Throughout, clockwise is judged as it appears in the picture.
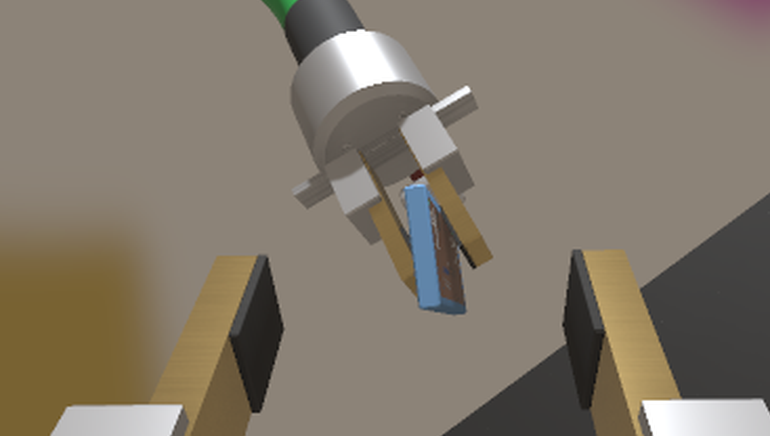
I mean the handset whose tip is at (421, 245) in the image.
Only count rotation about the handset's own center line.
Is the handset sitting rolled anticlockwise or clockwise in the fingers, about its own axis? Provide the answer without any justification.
Clockwise
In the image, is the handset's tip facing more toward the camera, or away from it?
Toward
